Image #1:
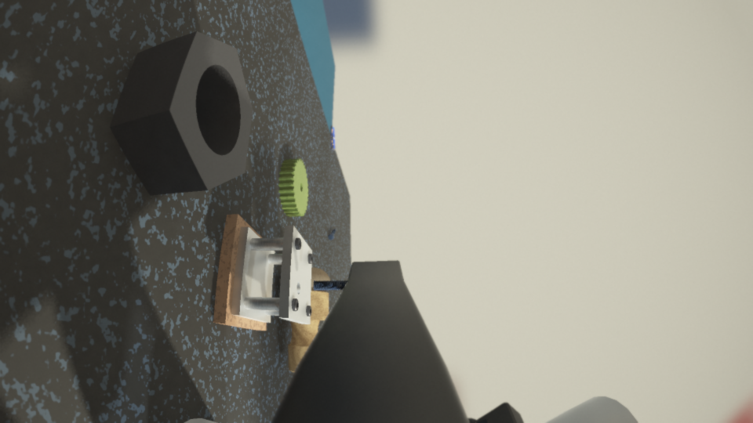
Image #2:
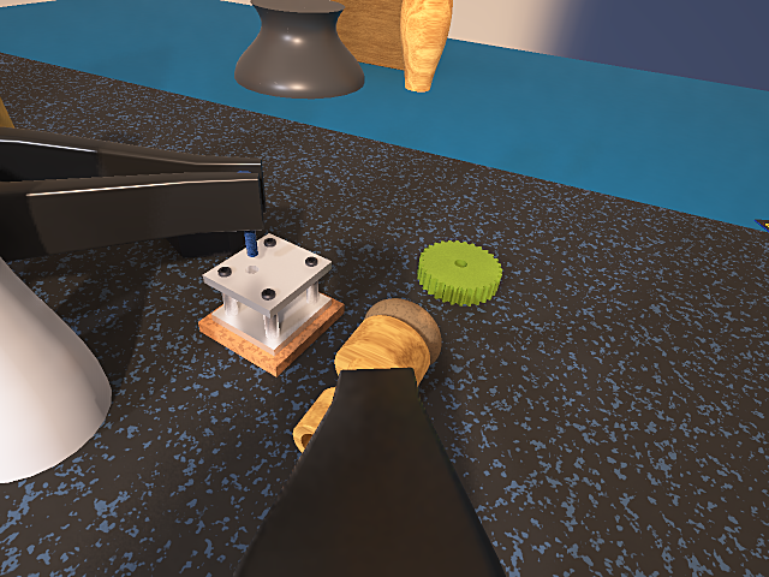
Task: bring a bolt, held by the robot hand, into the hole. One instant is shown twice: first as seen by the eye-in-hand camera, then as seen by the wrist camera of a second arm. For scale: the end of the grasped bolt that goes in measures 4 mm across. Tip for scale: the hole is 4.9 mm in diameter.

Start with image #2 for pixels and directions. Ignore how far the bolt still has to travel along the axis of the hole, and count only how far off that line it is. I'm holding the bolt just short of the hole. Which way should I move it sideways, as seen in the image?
Left.
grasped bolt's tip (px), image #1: [314, 285]
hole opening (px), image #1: [298, 288]
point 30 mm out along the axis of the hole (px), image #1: [375, 287]
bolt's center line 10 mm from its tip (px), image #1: [339, 285]
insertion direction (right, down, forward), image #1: [-1.00, 0.04, 0.01]
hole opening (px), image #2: [251, 269]
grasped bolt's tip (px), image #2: [252, 254]
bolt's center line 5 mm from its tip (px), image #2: [251, 242]
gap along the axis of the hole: 6.3 mm
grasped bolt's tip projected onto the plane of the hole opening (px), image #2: [254, 268]
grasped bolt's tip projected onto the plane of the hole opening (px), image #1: [298, 285]
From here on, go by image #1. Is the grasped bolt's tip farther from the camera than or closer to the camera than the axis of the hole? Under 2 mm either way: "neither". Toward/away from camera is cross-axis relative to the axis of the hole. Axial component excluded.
neither
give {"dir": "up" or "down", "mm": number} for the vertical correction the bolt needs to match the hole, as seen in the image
{"dir": "down", "mm": 1.2}
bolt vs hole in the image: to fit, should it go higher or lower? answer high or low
low
